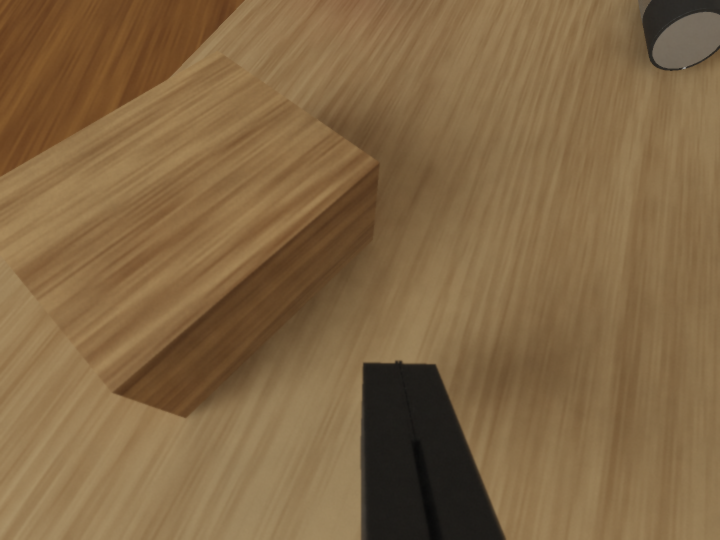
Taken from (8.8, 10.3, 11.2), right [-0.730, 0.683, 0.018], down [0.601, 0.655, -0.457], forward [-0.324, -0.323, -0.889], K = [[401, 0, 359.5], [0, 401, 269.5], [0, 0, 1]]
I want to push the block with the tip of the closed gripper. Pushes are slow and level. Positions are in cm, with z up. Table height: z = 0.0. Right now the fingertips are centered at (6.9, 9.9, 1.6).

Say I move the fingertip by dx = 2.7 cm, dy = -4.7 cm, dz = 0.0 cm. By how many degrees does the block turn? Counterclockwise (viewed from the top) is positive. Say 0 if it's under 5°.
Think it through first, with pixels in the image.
The push goes from (396, 400) to (186, 331).
In the image, it goes mostly left.
The center of mass is at (202, 224). Projected to the push's height, it's at (205, 229).
The push's line passes below the center of mass.
Pushing left, below the center of mass, turns it clockwise.
Answer: -21

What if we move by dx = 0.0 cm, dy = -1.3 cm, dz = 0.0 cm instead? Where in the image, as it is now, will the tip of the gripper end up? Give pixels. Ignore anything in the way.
(359, 360)

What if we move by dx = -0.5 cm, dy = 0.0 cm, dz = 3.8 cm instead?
(441, 333)

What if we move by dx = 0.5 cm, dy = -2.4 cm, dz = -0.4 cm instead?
(315, 346)
